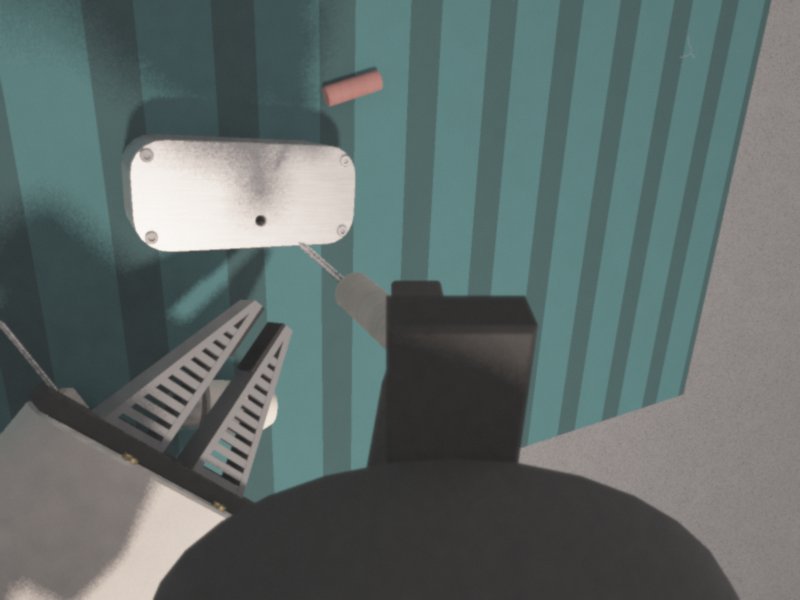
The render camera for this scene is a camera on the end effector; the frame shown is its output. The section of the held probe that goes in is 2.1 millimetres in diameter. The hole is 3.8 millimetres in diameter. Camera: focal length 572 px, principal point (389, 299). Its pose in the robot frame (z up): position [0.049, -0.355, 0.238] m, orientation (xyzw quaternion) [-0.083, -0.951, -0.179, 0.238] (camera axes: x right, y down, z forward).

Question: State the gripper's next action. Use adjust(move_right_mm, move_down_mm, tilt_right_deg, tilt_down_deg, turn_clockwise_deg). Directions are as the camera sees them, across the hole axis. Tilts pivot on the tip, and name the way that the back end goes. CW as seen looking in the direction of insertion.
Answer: adjust(-0.5, 0.6, -1, -7, 0)
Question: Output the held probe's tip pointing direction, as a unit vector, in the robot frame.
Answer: [0.01, -0.12, -0.99]
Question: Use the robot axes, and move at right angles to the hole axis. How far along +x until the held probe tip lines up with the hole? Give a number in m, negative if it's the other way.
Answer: 0.001
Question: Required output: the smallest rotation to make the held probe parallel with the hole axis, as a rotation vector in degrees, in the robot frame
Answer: [7, 1, 0]
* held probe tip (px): (299, 242)
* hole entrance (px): (260, 220)
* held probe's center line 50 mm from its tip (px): (373, 308)
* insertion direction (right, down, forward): [-0.48, -0.30, 0.82]
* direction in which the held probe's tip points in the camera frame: [-0.50, -0.41, 0.77]
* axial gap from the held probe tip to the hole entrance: 0.040 m
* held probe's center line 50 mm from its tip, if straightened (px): (370, 286)
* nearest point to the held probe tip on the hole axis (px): (297, 244)
